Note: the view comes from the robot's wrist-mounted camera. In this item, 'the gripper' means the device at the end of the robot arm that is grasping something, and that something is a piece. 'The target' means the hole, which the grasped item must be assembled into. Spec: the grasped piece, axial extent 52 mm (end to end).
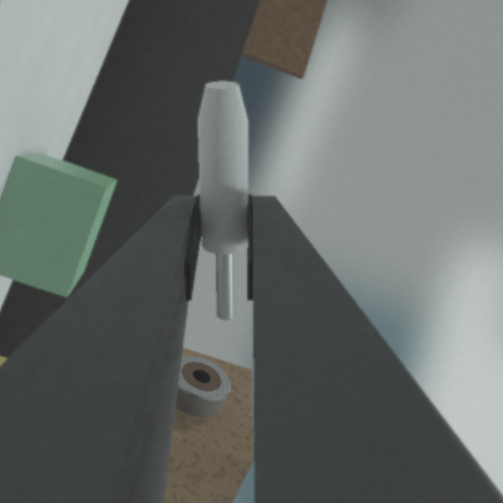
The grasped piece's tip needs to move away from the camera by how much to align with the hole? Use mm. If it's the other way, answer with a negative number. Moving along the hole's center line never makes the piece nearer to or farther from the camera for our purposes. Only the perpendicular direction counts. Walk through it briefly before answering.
Tip at (225, 317), hole at (201, 376)
Gap along the axis ≈ 17.0 mm
Pushed straight in, it lands at (199, 376)
Its miss has a component of 1.1 px nearer to the camera
Scale that way ≈ 2.67 px/mm
Offset = 1.1 / 2.67 = 0.4 mm
So: +0.4
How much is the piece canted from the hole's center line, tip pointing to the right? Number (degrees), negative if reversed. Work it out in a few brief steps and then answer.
Tip at (225, 317)
50 mm back along its center line: (222, 94)
If it were straight, that would be at (316, 111)
The difference has a component of 92.5 px to the left
At about 5.16 px/mm, that's 92.5 / 5.16 = 17.9 mm
Its back end leans asin(17.9 / 50) = 21° that way, so its tip points to the right
So: +21
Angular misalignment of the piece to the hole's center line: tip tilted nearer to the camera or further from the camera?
Further
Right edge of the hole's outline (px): (210, 380)
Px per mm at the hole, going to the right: 4.4
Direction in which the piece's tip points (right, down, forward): [0.00, 0.93, 0.38]
